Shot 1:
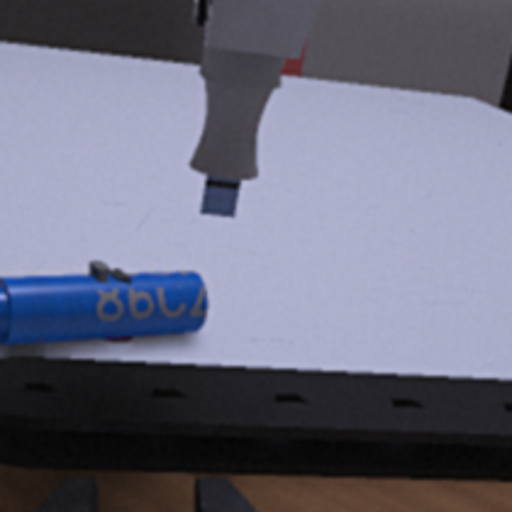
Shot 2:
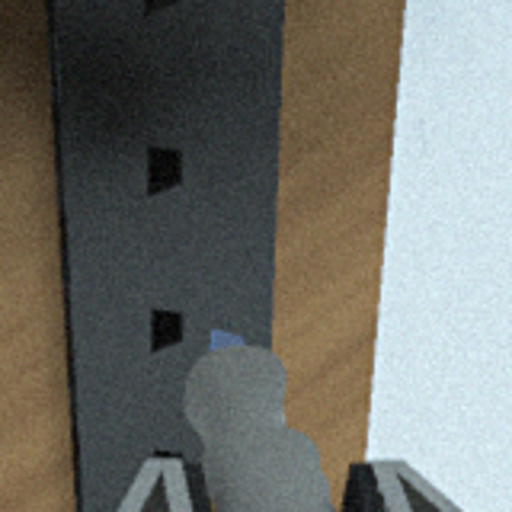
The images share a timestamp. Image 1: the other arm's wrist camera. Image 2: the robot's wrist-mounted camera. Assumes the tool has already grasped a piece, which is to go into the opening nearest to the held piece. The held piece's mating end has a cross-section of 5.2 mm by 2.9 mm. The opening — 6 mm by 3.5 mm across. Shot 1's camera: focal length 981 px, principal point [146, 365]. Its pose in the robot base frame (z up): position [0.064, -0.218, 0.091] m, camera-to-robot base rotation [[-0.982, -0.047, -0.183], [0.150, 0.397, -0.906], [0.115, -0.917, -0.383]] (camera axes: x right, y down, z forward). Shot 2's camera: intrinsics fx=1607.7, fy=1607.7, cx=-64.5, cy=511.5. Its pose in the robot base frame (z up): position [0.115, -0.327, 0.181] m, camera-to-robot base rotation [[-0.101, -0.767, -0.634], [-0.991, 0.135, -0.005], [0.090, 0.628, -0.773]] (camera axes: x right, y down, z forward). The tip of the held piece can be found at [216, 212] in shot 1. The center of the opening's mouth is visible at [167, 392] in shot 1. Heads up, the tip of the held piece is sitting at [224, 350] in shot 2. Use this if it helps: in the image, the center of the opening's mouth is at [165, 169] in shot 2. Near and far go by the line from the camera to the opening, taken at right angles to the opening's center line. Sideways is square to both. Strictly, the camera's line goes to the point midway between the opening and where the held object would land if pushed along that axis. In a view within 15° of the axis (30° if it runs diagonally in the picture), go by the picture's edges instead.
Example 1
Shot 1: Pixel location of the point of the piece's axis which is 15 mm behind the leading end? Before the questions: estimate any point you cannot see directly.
[233, 111]

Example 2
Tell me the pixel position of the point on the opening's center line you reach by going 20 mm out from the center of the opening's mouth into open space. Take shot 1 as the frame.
[183, 272]

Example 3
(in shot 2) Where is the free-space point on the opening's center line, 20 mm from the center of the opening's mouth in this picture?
[206, 264]

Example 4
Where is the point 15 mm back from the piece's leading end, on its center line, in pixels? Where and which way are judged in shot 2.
[248, 448]

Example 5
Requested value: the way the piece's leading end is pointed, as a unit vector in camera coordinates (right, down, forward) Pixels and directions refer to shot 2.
[0.00, -0.64, 0.77]

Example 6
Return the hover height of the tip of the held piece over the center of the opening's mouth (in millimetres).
29.5

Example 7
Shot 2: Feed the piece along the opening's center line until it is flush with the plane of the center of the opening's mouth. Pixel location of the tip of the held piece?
[162, 200]

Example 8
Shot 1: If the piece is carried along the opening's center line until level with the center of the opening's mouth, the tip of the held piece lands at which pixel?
[189, 394]

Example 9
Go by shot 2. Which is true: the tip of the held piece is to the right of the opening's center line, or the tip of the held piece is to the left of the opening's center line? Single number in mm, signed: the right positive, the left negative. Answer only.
-1.6

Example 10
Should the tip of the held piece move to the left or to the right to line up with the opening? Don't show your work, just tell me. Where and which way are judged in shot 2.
right

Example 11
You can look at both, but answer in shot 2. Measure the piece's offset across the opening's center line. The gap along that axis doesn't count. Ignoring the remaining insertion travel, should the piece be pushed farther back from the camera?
No.

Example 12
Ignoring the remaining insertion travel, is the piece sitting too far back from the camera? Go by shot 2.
Yes.

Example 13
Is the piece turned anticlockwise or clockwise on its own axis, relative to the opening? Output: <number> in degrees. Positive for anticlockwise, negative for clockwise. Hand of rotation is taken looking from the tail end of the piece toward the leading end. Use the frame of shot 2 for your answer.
-6

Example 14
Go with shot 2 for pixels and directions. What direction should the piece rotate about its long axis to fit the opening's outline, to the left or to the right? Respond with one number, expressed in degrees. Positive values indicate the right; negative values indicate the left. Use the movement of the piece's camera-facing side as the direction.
-6
